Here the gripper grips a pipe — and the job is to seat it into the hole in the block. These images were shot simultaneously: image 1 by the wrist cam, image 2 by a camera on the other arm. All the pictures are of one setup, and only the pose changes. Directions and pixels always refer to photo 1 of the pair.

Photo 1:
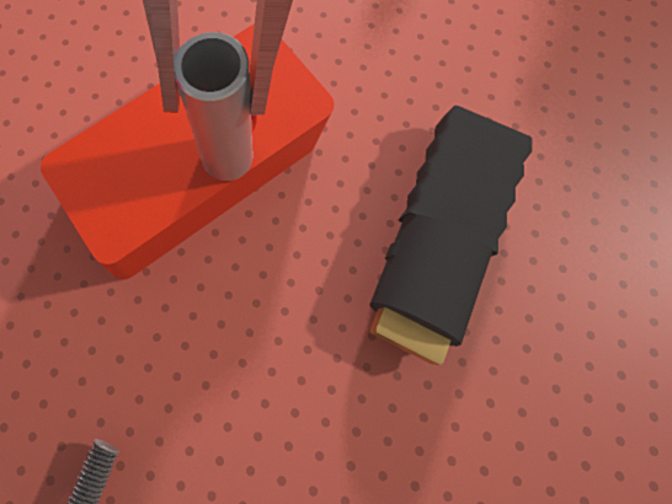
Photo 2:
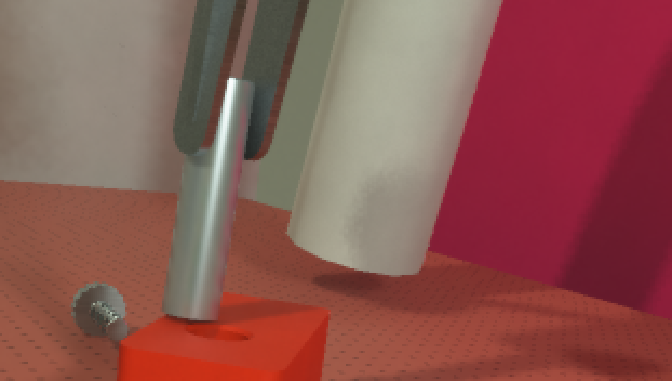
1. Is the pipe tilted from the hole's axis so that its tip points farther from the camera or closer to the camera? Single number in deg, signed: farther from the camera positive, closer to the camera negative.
2

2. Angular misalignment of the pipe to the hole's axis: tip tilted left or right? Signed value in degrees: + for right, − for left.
5

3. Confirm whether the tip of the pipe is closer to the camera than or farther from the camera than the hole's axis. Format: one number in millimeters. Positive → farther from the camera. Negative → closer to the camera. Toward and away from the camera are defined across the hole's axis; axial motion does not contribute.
-12
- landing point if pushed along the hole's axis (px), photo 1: x=226, y=157

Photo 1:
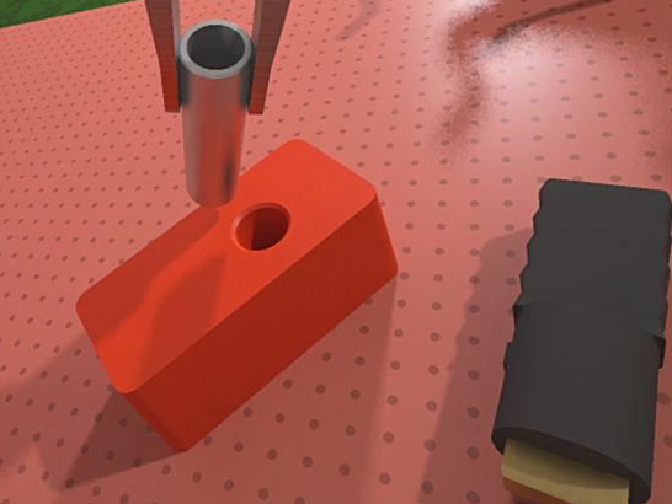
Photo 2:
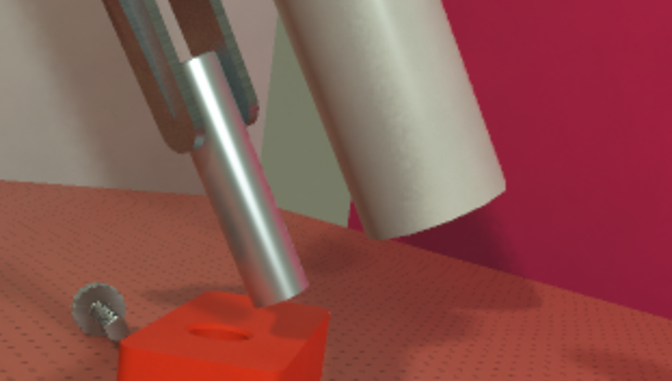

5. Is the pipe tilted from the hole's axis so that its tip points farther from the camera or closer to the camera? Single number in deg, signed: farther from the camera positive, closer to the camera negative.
26

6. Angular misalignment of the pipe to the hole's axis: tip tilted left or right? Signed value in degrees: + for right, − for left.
-13

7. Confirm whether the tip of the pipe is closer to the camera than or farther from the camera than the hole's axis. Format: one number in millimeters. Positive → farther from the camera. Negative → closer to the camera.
12
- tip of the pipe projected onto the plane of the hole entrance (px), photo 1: x=225, y=208
